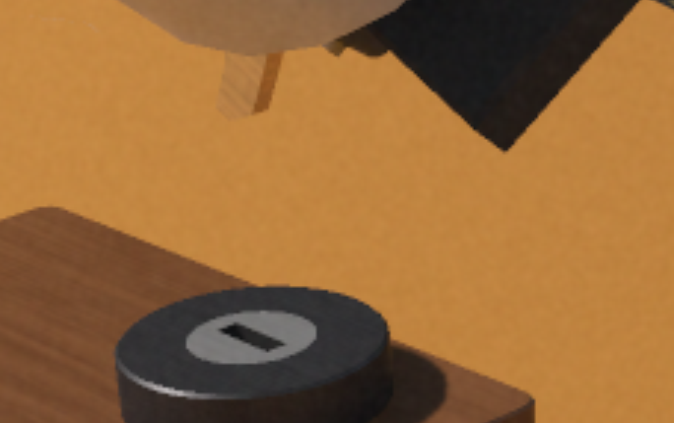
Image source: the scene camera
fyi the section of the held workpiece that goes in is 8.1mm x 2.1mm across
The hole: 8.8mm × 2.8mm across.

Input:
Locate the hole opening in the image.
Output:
(251, 337)

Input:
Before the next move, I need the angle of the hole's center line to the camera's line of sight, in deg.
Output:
67°

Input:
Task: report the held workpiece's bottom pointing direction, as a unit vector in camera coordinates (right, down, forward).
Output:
[-0.23, 0.70, 0.68]

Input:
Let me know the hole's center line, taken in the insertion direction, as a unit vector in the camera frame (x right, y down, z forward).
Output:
[0.07, 0.90, 0.42]

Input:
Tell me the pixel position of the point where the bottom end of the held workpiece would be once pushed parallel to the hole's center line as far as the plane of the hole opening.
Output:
(253, 351)

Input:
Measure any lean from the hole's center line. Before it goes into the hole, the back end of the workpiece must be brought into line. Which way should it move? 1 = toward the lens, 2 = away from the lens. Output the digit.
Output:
2

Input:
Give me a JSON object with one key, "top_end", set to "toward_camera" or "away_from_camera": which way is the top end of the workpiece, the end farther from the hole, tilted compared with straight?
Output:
{"top_end": "toward_camera"}

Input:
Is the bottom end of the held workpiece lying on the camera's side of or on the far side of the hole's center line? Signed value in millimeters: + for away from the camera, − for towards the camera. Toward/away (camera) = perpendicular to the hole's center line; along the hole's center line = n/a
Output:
-3.8

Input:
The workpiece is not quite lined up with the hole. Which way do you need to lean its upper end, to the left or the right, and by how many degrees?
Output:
To the left, 15°
